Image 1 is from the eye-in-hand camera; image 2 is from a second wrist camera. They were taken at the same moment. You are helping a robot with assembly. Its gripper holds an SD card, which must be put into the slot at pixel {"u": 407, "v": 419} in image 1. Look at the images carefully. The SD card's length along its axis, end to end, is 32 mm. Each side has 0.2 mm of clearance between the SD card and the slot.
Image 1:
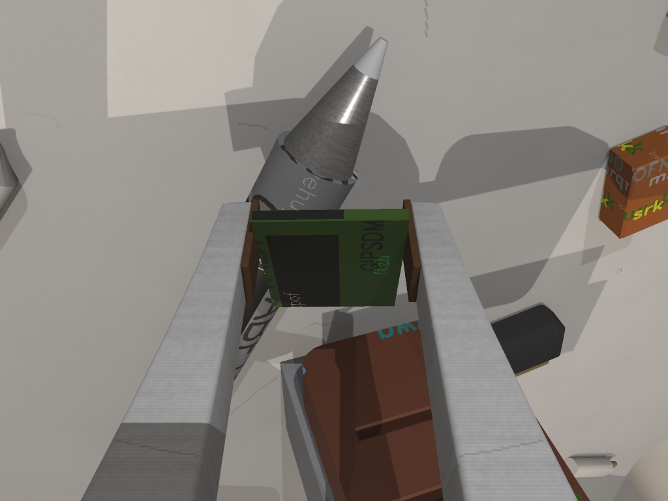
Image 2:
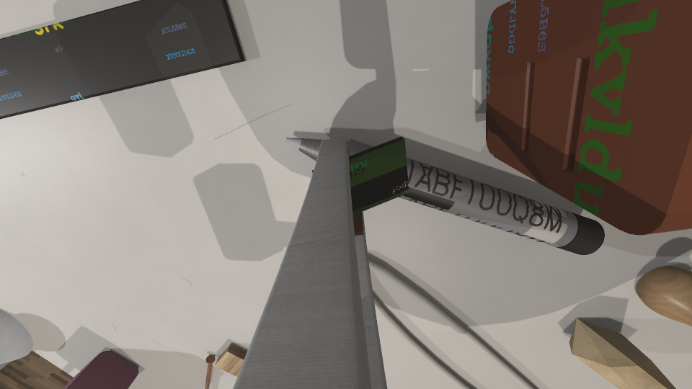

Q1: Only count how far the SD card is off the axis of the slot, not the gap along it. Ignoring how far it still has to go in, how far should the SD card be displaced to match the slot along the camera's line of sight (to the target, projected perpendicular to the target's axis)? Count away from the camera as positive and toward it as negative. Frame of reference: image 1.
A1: -3.9 mm

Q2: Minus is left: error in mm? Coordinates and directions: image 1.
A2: -18.0 mm

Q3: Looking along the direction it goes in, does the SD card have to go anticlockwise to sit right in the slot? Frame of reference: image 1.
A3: Yes

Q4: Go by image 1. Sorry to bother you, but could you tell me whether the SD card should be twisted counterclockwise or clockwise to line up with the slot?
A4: Counterclockwise

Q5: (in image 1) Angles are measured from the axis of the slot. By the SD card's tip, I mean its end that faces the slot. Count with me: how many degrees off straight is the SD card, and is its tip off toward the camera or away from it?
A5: 17 degrees, away from the camera.
